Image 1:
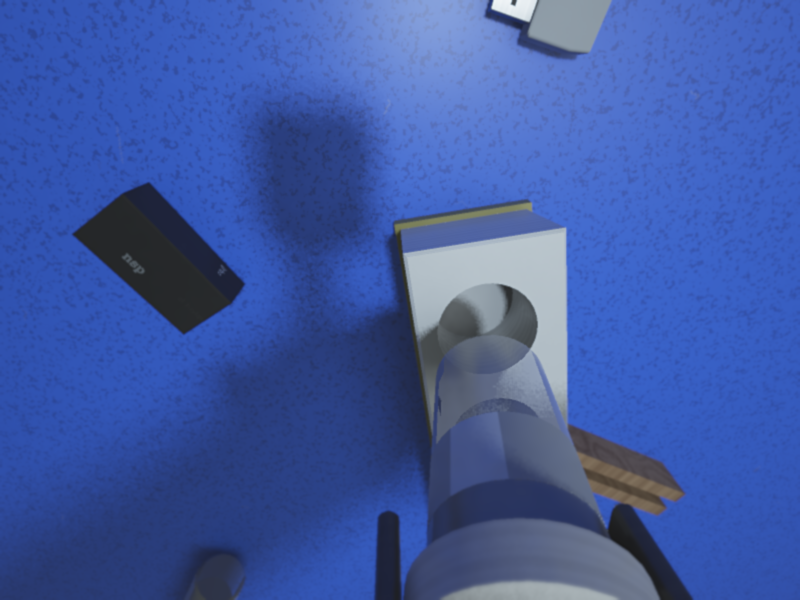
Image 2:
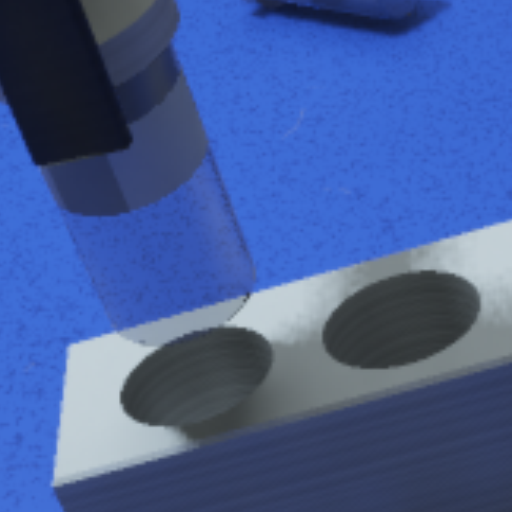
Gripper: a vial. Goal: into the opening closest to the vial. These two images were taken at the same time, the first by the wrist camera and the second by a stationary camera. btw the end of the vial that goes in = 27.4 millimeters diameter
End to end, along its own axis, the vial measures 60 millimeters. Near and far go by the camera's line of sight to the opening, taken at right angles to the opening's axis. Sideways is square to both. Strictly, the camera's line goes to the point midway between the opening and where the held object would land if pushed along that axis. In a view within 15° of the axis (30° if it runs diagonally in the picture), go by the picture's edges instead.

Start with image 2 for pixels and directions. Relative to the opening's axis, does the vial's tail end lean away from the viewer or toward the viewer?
toward
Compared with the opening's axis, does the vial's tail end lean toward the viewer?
yes
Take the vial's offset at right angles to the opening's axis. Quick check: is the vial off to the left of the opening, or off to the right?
It's off to the right.
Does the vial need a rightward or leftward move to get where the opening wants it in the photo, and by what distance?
Leftward, 3.2 mm
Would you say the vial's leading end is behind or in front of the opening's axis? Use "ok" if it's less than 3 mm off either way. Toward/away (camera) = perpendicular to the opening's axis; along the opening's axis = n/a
in front
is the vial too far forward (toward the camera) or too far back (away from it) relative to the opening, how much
too far forward, 5.1 mm
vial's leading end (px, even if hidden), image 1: (489,380)
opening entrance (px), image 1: (487,330)
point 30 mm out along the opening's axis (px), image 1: (516,387)
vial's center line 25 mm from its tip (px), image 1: (500,452)
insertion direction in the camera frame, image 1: [-0.02, -0.36, 0.93]
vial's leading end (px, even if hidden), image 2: (183,295)
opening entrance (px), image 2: (196,374)
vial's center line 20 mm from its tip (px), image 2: (147,207)
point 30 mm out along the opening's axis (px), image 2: (141,240)
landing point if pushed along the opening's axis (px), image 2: (217,382)
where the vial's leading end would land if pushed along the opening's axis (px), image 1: (474,345)
